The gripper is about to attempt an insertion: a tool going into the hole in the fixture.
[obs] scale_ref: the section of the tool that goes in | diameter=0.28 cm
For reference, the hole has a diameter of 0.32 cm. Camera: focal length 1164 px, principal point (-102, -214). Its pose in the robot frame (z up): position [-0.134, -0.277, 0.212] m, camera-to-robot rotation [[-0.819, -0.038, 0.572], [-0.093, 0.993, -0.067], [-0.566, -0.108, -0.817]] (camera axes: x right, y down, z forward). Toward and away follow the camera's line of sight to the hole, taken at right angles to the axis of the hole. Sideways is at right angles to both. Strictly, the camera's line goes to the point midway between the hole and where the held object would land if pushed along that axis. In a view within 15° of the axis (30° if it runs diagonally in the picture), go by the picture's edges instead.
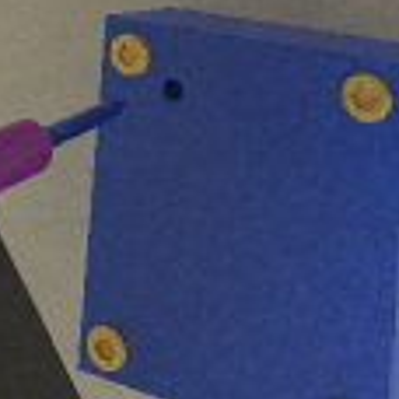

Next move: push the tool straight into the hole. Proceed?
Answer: Not yet. Tilt the tool's tail end 4° up in the image and 3° toward the camera, pivoting on its tip. Then guide it straight in.
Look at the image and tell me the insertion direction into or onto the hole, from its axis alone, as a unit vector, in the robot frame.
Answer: [0.00, 0.00, -1.00]
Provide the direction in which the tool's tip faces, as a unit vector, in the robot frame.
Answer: [-0.03, -0.08, -1.00]
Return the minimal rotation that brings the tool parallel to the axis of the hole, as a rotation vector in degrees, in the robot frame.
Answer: [5, -2, 0]
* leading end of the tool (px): (125, 103)
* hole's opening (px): (171, 90)
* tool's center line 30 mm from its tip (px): (22, 149)
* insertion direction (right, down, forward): [0.57, 0.11, 0.82]
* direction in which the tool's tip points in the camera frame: [0.59, 0.02, 0.80]
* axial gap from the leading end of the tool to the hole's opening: 18 mm
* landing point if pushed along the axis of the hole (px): (171, 90)
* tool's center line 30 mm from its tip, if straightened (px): (29, 130)
